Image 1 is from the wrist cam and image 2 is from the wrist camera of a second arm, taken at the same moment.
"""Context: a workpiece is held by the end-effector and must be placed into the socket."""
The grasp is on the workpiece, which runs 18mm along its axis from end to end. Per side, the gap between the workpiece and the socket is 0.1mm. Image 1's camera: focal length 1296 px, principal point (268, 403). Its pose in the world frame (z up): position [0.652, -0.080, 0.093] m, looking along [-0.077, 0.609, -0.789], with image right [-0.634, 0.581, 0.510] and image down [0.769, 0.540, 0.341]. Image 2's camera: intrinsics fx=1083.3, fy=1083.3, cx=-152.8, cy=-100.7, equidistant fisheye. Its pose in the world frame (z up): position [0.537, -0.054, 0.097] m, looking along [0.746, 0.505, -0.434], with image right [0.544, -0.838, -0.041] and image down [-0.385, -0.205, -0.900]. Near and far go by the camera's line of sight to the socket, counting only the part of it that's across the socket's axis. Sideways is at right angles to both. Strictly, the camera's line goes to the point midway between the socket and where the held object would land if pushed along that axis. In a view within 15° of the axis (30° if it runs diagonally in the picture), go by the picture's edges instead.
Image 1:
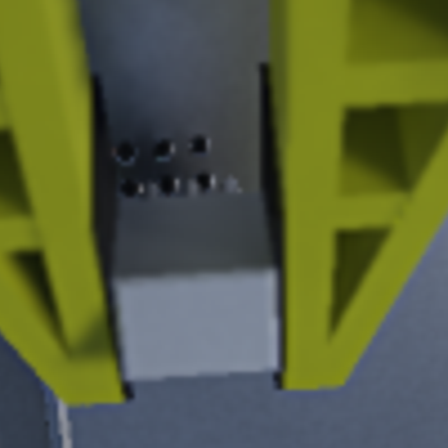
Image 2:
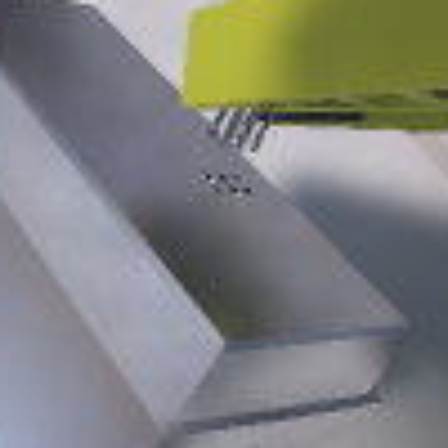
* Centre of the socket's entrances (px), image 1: (164, 167)
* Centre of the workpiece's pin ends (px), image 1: (192, 205)
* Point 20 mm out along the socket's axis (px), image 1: (183, 260)
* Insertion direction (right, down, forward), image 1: [-0.12, -0.42, 0.90]
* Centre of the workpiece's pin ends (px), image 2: (232, 142)
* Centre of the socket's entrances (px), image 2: (228, 183)
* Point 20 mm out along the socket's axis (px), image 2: (308, 38)
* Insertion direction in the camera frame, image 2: [-0.34, 0.89, 0.29]
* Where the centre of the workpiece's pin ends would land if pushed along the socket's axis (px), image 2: (213, 176)
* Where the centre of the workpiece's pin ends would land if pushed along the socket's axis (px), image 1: (187, 186)

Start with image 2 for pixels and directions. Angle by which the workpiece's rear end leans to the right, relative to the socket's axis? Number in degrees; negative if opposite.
-2

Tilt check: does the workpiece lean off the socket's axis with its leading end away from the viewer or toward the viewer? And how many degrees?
6° toward

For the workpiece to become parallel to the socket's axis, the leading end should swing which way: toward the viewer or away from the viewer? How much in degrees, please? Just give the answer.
6° away
